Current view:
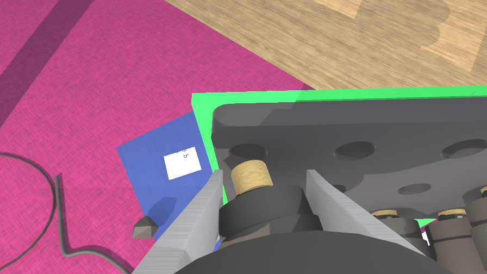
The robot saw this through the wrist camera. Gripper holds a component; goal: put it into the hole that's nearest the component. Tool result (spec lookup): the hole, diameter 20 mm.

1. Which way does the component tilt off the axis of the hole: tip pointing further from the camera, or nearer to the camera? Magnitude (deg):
2° further
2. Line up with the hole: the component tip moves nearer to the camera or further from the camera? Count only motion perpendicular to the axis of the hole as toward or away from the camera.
nearer
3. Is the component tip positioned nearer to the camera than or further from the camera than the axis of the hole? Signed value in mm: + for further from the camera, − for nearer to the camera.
6
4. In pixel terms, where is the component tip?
x=248, y=169
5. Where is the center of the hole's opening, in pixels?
x=247, y=153
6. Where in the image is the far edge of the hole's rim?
x=247, y=162
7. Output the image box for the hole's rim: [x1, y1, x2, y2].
[228, 143, 267, 162]
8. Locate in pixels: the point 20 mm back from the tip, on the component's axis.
x=259, y=205
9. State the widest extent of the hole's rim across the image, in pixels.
40
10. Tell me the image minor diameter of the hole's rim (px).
19
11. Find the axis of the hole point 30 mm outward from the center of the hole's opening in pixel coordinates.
x=248, y=212
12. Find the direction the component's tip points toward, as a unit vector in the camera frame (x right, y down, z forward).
[-0.27, -0.80, 0.53]
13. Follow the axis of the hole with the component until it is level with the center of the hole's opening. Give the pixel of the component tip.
x=248, y=159
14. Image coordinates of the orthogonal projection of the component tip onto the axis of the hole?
x=247, y=163
